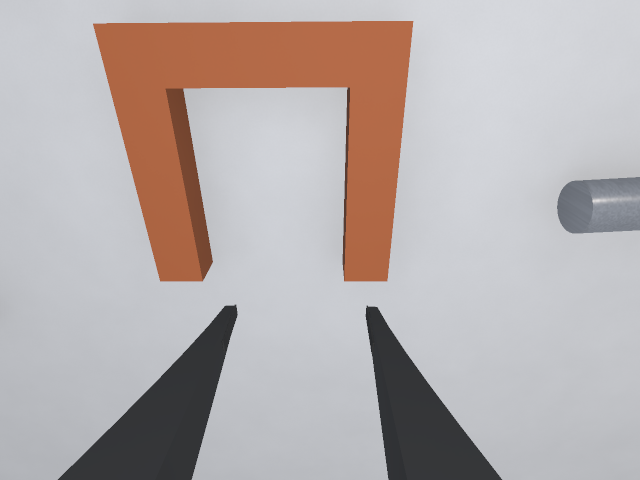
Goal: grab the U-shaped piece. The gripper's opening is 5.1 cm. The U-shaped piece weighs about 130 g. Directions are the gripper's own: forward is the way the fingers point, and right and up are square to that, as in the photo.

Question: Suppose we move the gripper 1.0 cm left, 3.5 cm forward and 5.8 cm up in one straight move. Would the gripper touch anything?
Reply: No.

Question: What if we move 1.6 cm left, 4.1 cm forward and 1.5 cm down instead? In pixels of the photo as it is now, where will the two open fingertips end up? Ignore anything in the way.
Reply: (226, 281) and (325, 282)
